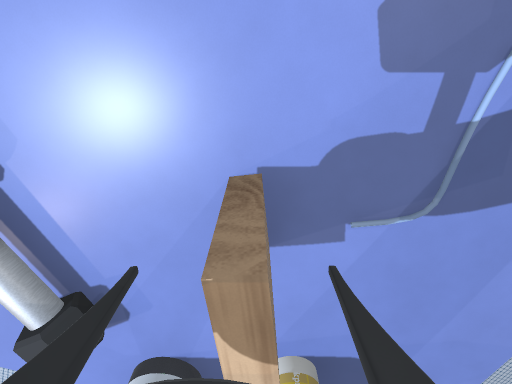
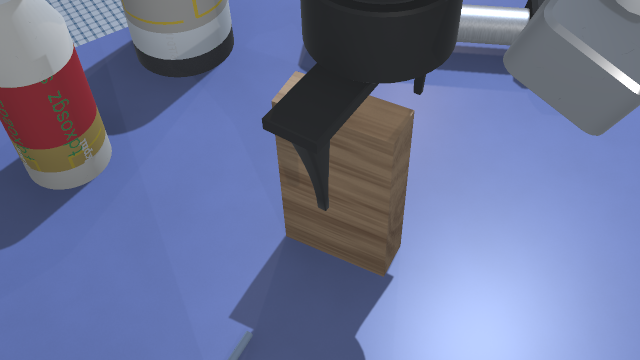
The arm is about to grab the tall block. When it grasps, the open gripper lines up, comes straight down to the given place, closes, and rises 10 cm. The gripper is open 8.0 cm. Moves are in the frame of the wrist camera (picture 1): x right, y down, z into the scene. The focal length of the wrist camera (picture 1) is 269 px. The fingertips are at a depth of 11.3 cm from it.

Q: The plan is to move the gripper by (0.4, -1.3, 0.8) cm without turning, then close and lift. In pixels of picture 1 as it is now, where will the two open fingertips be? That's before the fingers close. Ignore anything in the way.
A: (154, 236) and (332, 235)

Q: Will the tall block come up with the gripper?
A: Yes
